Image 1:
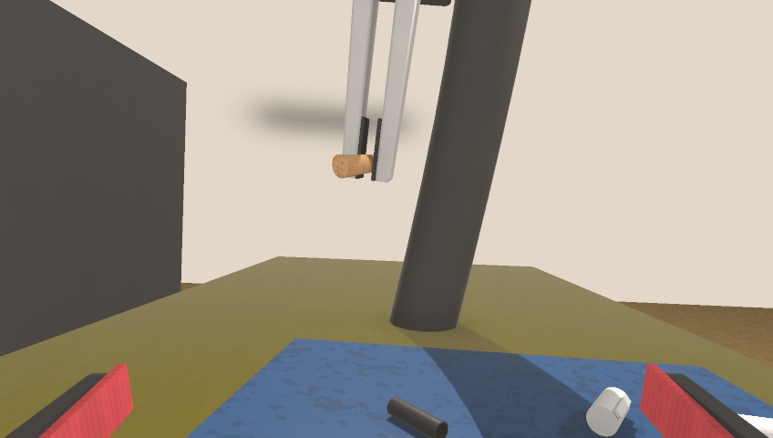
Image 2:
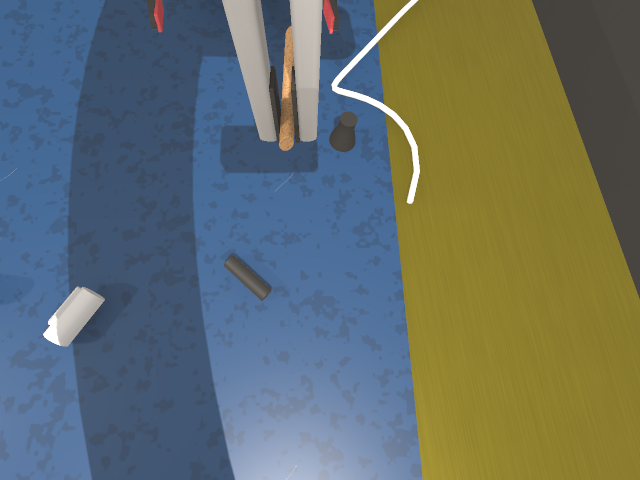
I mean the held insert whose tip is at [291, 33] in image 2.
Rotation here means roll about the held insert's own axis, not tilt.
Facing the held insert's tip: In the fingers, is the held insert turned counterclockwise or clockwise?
counterclockwise
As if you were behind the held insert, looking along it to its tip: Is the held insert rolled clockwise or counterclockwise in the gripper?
clockwise
